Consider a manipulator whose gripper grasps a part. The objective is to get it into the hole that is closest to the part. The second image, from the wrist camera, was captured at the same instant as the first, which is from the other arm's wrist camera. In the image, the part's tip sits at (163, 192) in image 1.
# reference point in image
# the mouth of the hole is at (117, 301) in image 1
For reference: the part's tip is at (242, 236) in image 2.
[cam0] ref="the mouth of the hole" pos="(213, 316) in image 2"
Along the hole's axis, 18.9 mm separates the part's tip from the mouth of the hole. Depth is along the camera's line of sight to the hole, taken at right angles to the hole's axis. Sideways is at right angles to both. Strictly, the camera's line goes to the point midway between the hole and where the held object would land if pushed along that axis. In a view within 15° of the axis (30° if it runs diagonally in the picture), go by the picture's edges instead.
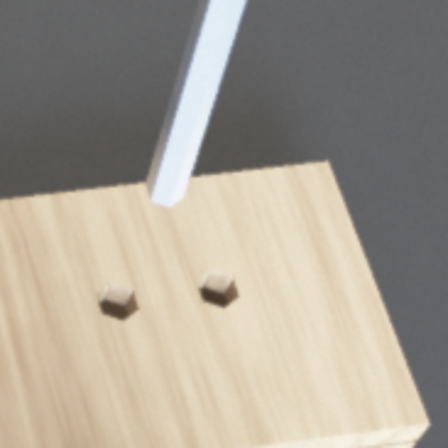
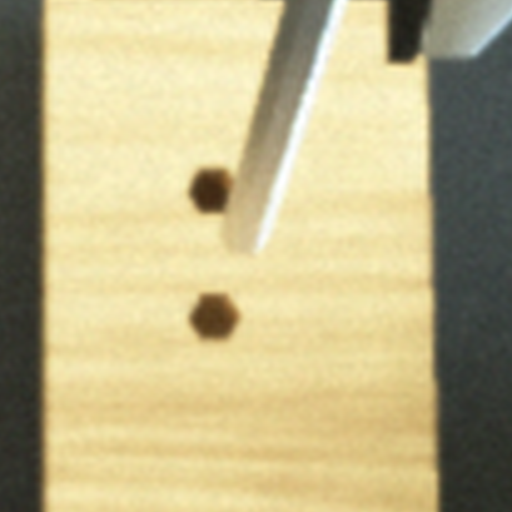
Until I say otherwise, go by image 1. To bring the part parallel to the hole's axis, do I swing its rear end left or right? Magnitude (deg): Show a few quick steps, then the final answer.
Tip at (163, 192)
20 mm back along its center line: (207, 50)
If it were straight, that would be at (225, 53)
The difference has a component of 18.5 px left
At about 13.37 px/mm, that's 18.5 / 13.37 = 1.4 mm
Its rear end leans asin(1.4 / 20) = 4° that way, so its tip points right
Answer: 4° right

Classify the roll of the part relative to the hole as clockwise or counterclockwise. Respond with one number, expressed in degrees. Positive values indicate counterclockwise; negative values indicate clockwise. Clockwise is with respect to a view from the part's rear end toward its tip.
0

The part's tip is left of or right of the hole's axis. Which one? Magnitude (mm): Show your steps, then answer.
Tip at (163, 192), hole at (117, 301)
Gap along the axis ≈ 18.9 mm
Pushed straight in, it lands at (114, 303)
Its miss has a component of 2.3 px left
Scale that way ≈ 11.34 px/mm
Offset = 2.3 / 11.34 = 0.2 mm
Answer: 0.2 mm left

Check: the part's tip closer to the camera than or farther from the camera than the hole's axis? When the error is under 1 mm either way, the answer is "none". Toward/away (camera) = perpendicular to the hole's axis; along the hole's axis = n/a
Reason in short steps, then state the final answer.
Image 1: tip at (163, 192), hole at (117, 301)
Image 2: tip at (242, 236), hole at (213, 316)
Let g be the gap along the axis, d the offset away from image 1's camera, and s the offset to the right in image 1
s ≈ -0.2 mm
In image 1 it looks 9.9 mm out along the axis: 0.54 g + 0.84 d = 9.9
In image 2 it looks 0.2 mm across the axis (right is positive): -0.95 d + 0.32 s = 0.2
Solving: g = 18.8 mm, d = -0.3 mm
Answer: none
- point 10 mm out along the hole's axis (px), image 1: (142, 244)
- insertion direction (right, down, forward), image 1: [-0.04, 0.55, 0.83]
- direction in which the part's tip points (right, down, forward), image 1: [0.03, 0.57, 0.82]
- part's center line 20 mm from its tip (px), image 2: (267, 151)
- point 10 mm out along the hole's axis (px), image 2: (227, 272)
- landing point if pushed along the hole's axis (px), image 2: (215, 320)

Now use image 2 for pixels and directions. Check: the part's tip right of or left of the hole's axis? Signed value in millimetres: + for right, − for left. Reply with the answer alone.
0.2
